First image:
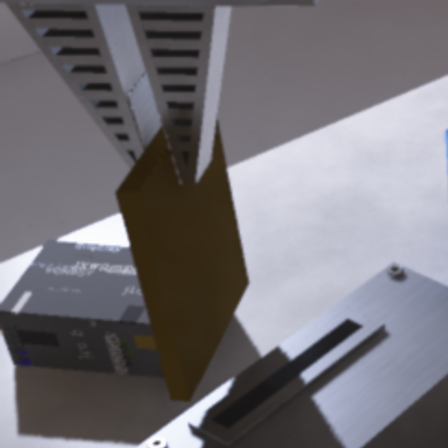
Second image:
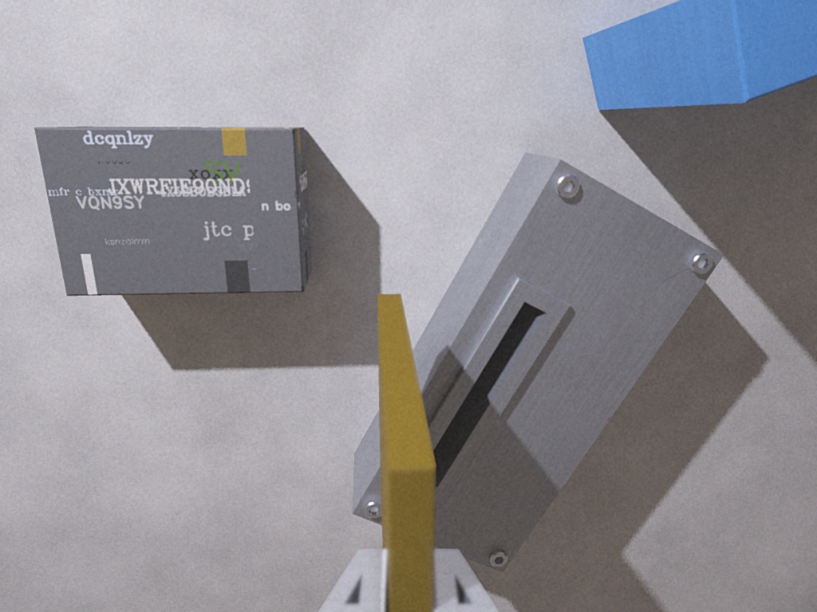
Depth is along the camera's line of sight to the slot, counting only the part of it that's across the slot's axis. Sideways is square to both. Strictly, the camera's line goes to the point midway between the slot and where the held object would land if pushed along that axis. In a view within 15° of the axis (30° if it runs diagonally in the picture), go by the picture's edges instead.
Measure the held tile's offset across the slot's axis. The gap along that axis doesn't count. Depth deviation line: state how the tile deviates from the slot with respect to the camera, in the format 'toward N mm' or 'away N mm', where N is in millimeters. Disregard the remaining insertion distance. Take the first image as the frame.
away 15 mm

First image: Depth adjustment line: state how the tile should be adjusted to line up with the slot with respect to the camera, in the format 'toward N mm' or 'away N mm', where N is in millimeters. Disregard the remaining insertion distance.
toward 15 mm

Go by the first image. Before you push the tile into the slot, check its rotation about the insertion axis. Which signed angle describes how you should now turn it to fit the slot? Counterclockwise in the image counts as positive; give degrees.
-28.1°

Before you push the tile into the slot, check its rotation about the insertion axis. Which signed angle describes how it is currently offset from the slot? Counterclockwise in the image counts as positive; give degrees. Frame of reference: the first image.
+28.1°

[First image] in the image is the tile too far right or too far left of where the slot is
too far left

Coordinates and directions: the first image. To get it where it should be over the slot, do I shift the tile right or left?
right
